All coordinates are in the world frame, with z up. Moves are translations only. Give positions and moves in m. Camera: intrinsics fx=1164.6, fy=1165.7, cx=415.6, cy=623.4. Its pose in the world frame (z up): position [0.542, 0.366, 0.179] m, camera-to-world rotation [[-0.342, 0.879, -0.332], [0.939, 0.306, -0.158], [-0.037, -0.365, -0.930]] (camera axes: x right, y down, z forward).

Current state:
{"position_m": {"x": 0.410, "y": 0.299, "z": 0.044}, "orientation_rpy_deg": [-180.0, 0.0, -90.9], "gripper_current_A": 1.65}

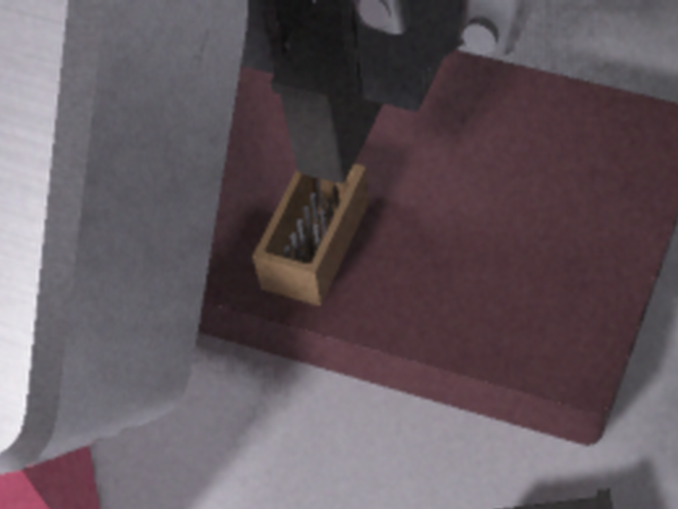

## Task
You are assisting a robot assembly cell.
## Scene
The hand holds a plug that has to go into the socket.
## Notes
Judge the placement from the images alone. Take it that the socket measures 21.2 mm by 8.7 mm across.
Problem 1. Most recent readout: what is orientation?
[-180.0, 0.0, -90.9]
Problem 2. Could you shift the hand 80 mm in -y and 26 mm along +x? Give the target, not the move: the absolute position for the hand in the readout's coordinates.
{"x": 0.436, "y": 0.219, "z": 0.044}
